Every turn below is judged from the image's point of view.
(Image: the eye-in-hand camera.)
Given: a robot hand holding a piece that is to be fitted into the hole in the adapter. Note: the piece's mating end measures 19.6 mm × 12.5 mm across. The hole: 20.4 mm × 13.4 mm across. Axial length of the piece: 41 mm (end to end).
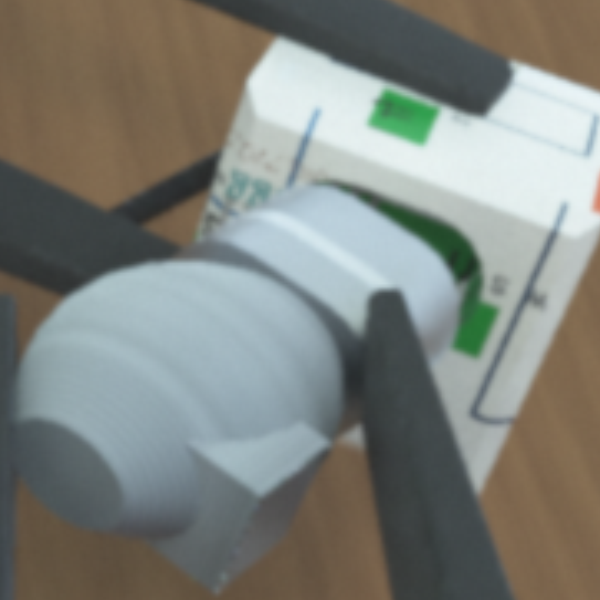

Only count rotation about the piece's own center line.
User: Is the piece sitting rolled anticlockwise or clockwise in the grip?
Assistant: clockwise
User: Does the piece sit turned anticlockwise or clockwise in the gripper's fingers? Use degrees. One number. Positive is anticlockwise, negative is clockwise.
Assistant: -21
